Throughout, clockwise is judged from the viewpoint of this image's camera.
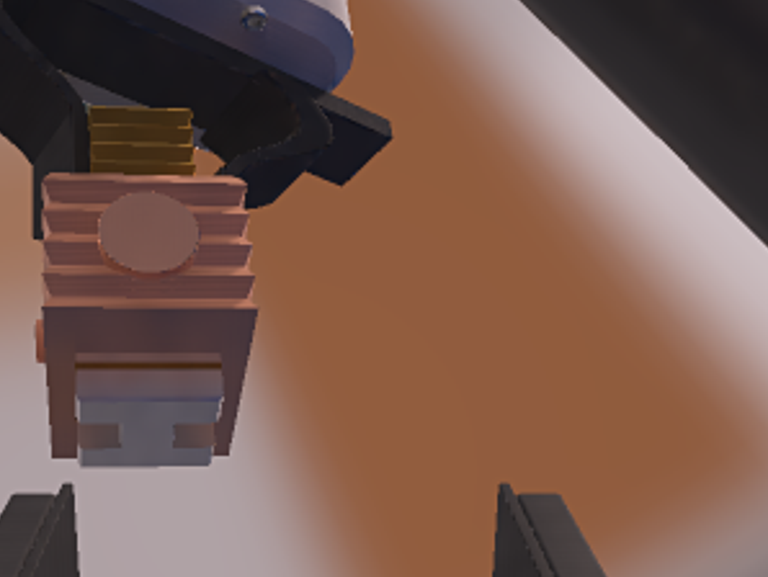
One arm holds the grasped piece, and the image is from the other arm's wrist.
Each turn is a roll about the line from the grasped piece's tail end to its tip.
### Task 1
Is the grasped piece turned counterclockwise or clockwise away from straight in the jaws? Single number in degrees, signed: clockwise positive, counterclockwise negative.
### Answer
-27
